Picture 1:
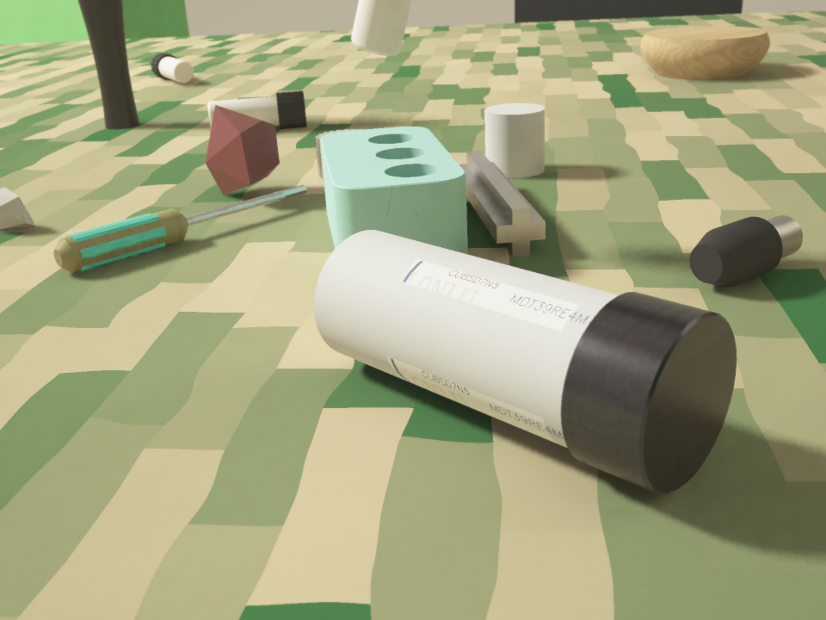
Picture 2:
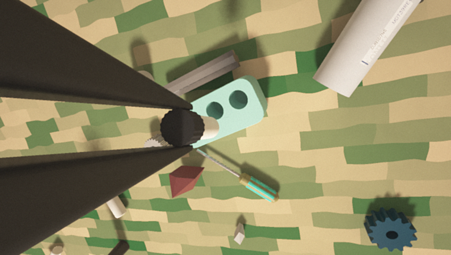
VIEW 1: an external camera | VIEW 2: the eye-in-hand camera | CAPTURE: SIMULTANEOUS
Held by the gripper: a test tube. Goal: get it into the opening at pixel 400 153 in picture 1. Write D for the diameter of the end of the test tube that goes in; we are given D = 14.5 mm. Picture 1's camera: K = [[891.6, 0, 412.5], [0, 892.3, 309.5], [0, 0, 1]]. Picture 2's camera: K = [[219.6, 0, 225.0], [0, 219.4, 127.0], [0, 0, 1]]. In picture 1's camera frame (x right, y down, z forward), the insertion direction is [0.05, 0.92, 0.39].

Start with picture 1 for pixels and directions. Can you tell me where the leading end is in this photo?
(375, 47)
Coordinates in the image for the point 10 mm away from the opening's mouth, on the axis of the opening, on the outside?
(398, 121)
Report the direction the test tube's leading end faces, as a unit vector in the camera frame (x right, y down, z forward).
[-0.24, 0.84, 0.49]
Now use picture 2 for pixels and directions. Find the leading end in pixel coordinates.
(209, 127)
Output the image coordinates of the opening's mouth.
(214, 110)
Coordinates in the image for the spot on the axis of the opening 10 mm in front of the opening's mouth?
(210, 113)
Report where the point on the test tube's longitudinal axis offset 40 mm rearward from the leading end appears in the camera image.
(184, 127)
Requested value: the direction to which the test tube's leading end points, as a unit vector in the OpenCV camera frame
[0.25, 0.00, 0.97]
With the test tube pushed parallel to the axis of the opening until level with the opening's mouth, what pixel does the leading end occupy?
(223, 115)
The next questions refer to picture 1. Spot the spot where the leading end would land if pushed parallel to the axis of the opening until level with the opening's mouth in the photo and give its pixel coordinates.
(382, 158)
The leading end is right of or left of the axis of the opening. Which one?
left
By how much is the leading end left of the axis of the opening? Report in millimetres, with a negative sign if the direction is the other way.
6
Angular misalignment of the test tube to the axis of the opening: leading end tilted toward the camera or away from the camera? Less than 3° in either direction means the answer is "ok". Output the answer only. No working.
away
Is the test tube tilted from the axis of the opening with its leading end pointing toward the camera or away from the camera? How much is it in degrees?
away, 8°
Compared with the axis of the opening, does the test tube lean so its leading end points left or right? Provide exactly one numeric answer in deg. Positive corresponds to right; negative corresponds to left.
-17
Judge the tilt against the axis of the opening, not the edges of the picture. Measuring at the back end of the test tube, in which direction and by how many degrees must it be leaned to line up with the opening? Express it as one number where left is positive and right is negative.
+17°
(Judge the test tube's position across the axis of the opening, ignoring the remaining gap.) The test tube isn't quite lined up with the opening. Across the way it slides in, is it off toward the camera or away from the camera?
toward
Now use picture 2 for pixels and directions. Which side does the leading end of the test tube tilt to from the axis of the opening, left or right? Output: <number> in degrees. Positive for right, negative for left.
-1
